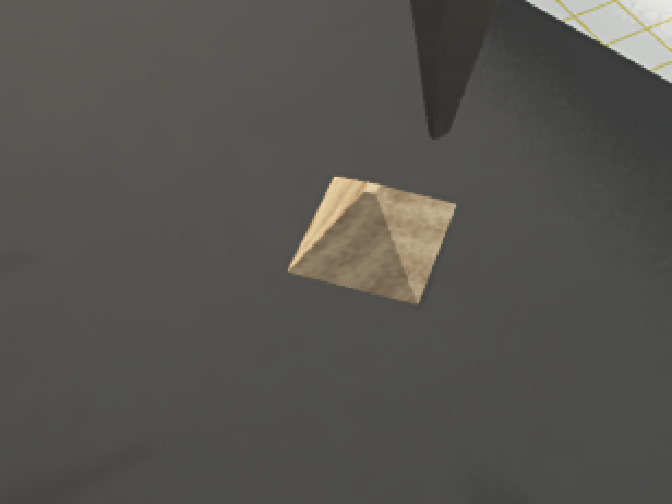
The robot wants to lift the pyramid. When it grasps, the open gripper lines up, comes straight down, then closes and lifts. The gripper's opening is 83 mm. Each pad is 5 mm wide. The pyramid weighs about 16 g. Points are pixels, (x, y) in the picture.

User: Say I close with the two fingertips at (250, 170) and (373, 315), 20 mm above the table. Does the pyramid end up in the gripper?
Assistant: No
